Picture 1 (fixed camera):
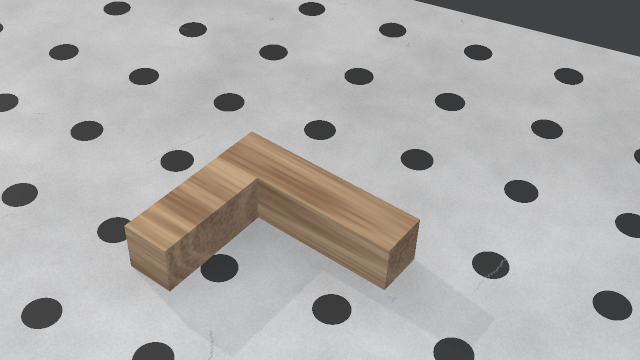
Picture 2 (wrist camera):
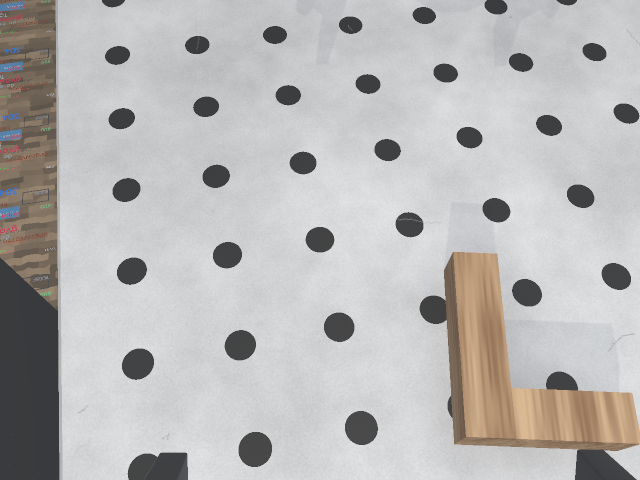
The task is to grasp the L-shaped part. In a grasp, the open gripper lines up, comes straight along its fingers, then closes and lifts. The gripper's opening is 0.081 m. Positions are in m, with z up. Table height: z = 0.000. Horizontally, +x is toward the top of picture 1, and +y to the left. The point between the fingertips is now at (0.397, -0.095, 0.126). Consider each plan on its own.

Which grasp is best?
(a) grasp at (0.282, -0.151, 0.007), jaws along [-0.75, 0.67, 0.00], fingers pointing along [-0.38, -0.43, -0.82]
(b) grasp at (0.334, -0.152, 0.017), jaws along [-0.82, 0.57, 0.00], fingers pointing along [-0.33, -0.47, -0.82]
(a)

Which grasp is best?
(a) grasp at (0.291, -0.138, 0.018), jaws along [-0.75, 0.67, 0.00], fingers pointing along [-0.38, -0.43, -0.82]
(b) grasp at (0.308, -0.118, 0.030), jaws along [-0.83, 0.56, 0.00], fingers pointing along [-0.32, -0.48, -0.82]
(a)

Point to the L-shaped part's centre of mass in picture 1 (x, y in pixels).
(269, 212)
